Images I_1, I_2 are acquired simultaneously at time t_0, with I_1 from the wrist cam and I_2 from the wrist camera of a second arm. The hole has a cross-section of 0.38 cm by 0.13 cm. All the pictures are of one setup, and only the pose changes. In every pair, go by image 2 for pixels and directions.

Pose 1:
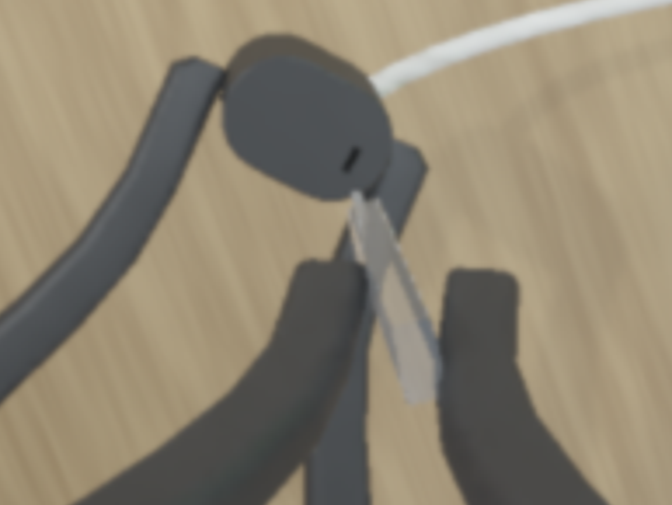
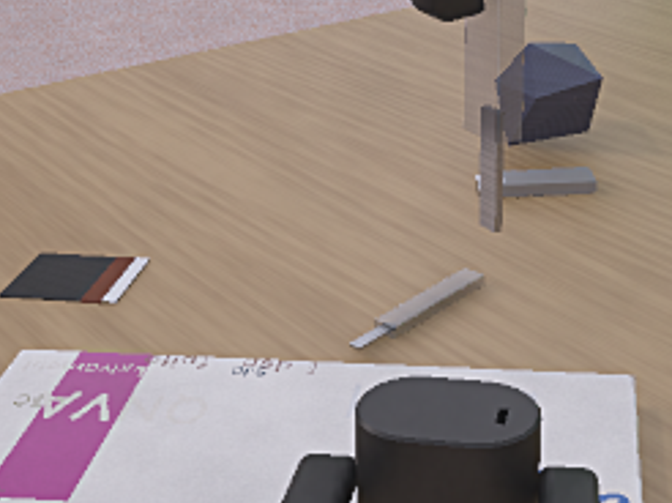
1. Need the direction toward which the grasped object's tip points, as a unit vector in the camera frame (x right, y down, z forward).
[-0.02, 0.94, 0.34]

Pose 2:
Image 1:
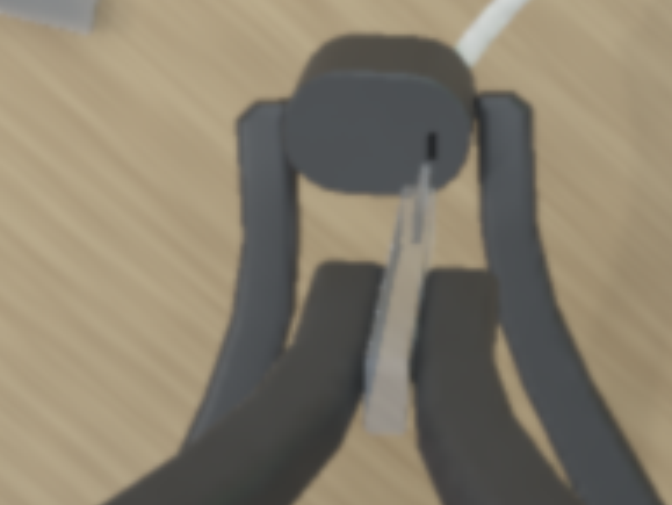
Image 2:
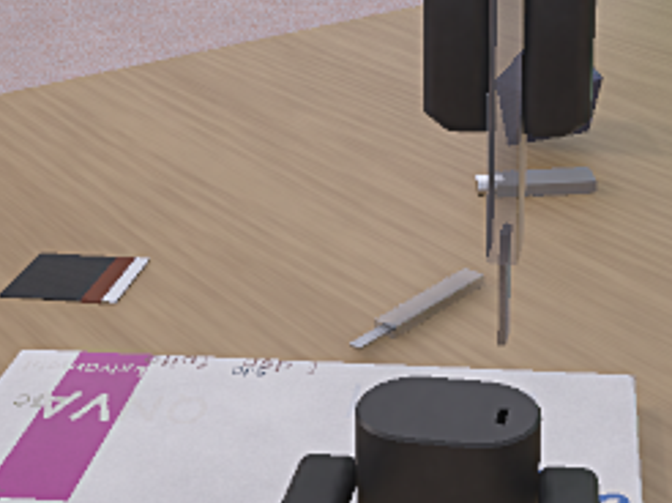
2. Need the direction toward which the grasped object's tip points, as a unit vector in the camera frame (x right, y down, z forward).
[-0.01, 0.93, 0.36]
